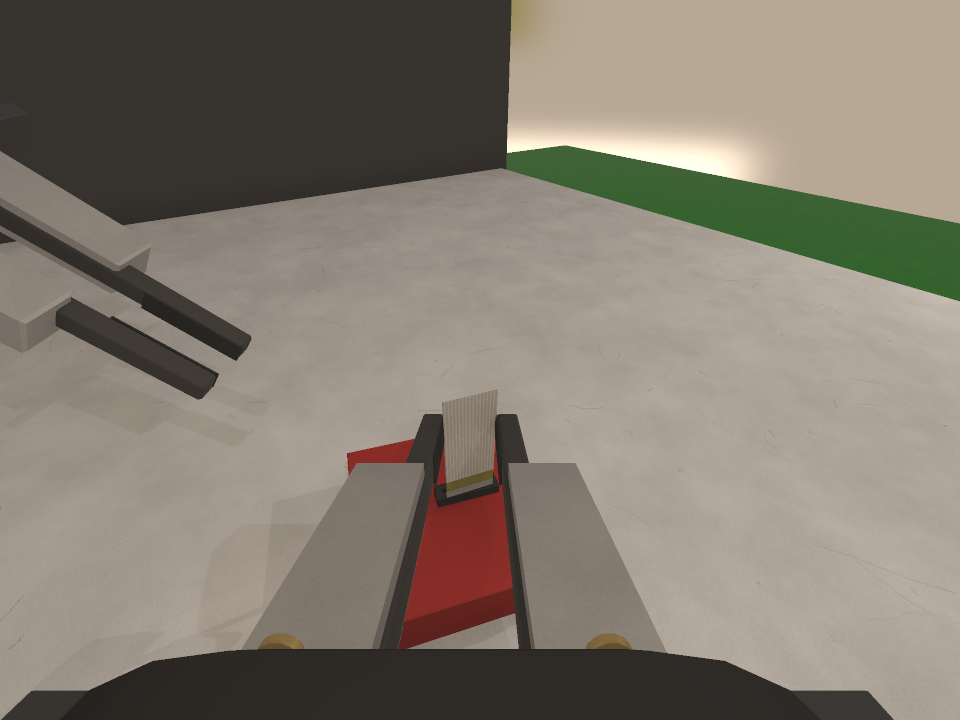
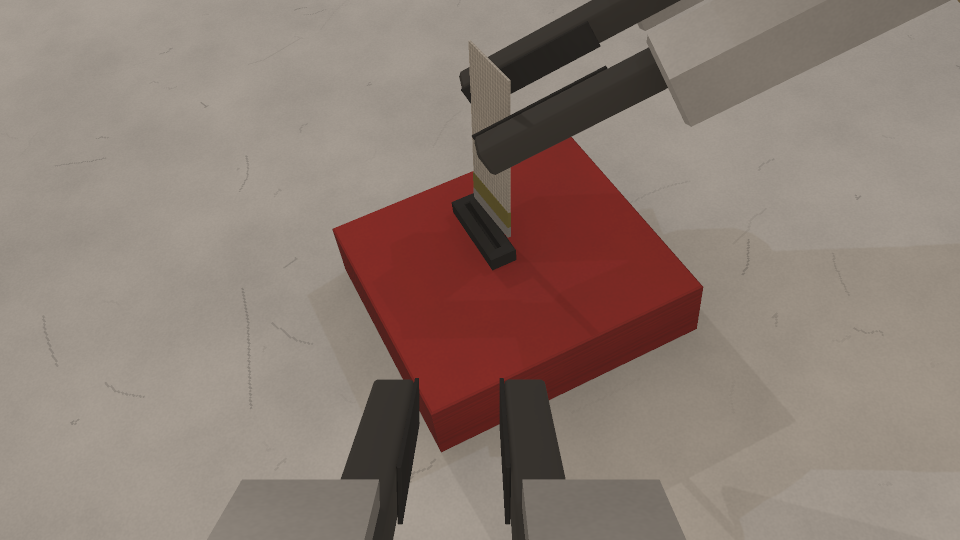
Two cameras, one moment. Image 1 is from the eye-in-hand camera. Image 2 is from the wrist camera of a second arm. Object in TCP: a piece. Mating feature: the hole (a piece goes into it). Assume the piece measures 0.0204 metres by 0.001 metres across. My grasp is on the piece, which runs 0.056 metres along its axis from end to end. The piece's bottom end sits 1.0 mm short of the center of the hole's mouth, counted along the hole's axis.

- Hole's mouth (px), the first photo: [466, 485]
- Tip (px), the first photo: [469, 489]
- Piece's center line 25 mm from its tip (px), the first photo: [470, 452]
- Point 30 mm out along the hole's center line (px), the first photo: [464, 435]
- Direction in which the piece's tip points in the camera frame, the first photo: [-0.02, 0.77, 0.63]
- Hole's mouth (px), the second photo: [482, 224]
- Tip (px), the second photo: [491, 216]
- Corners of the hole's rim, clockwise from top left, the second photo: [464, 203], [469, 201], [501, 245], [495, 248]
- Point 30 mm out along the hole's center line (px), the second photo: [472, 149]
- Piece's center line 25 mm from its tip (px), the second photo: [490, 152]
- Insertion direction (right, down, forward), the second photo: [0.09, 0.64, 0.76]
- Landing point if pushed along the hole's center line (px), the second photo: [492, 218]
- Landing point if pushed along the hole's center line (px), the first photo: [469, 491]

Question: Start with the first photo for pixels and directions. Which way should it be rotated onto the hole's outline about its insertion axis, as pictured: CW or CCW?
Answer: CW

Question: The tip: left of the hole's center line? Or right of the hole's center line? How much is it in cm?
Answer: 0.16 cm right

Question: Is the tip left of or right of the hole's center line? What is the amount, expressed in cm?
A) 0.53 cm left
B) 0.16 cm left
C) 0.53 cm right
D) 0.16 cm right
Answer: D

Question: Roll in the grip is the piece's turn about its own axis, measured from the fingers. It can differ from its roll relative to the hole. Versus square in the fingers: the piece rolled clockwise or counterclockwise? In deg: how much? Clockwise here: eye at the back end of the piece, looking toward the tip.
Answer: 21° counterclockwise

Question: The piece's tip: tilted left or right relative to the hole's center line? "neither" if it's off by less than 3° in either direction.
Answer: neither

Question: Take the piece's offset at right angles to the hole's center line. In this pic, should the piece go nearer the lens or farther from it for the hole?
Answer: Farther

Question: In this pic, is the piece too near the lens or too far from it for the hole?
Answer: Too near

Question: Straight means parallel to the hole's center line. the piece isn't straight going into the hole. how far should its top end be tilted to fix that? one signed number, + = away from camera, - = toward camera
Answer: +4°

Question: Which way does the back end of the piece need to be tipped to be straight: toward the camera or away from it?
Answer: The back end needs to be tipped away from the camera.

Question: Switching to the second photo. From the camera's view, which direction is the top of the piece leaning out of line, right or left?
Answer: Right
